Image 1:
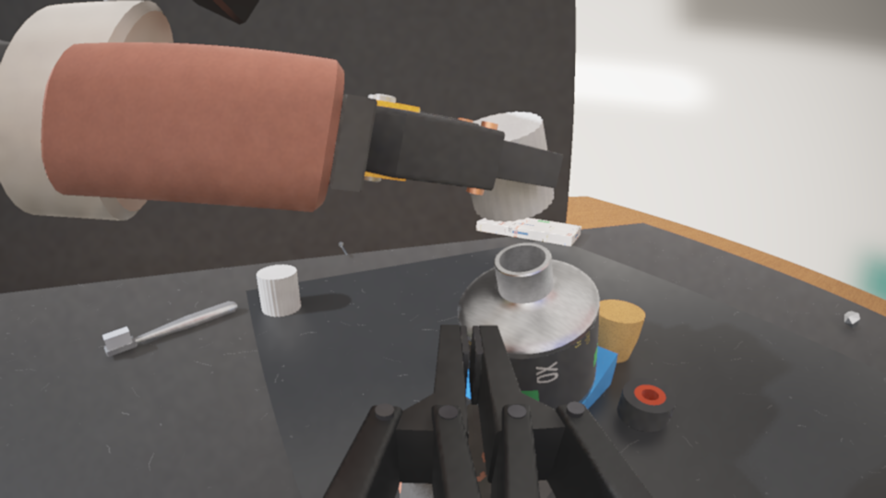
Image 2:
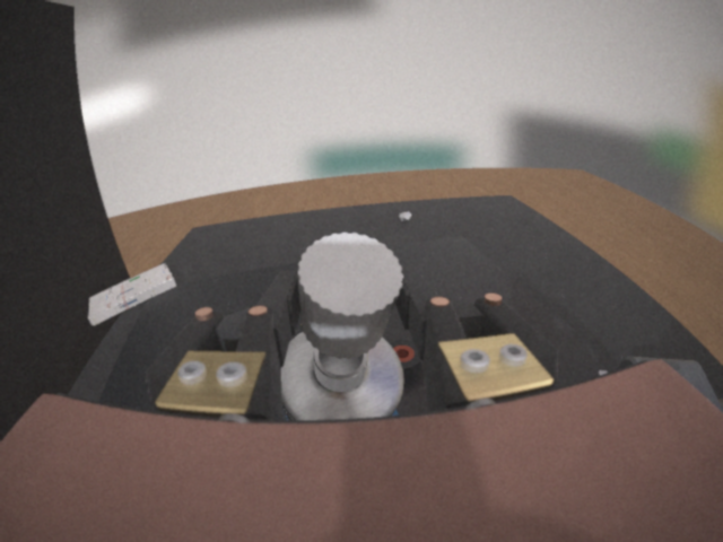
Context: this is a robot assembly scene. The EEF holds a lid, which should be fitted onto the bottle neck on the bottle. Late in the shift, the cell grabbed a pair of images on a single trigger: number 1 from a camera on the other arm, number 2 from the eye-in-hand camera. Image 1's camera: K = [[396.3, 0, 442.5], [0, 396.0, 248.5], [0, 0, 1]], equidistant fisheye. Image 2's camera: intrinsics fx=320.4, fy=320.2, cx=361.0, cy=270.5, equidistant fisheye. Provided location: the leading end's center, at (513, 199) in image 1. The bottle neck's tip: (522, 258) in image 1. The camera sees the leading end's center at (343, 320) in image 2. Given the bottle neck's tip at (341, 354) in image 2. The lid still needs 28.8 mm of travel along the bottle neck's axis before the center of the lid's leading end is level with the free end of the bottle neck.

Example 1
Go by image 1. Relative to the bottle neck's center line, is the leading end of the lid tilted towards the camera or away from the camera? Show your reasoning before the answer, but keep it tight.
If it were straight, the lid would be seen about 64° from end-on
It's seen about 60° from end-on
Its rear end leans 64 - 60 = 4° towards the camera, so its leading end points away from the camera
=> Away
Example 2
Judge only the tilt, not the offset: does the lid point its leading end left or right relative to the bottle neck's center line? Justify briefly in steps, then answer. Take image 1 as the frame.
Leading end at (513, 199)
30 mm back along its center line: (499, 130)
If it were straight, that would be at (501, 128)
The difference has a component of 3.2 px left
At about 2.69 px/mm, that's 3.2 / 2.69 = 1.2 mm
Its rear end leans asin(1.2 / 30) = 2° that way, so its leading end points right
=> Right
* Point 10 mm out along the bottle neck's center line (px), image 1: (519, 238)
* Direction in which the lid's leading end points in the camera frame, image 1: [0.26, 0.79, 0.56]
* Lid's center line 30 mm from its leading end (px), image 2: (350, 272)
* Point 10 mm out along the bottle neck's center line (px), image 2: (341, 343)
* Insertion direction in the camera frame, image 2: [-0.08, 0.67, 0.73]
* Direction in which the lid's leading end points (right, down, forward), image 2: [-0.13, 0.62, 0.77]
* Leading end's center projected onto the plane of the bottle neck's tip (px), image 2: (340, 354)
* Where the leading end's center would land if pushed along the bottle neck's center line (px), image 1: (522, 258)
